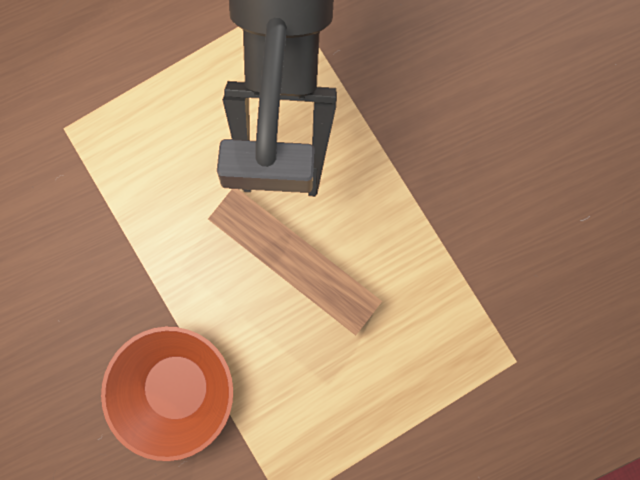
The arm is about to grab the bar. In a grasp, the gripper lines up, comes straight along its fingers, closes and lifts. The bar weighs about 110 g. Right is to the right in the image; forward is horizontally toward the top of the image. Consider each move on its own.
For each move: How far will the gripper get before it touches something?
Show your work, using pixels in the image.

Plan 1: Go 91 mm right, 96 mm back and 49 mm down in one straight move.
Path of the gripper's tip: (280, 191) to (379, 300)
Height above the table: 54 mm to 4 mm
After 67 mm, a finger hits the bar at (295, 238).
Answer: About 67 mm

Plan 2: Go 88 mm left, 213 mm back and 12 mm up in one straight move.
Path of the gripper's tip: (280, 191) to (171, 441)
Height above the table: 54 mm to 66 mm
Nothing is in the way.
Answer: All the way

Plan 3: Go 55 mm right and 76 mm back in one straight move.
Path of the gripper's tip: (280, 191) to (342, 277)
Height above the table: 54 mm to 54 mm
Nothing is in the way.
Answer: All the way
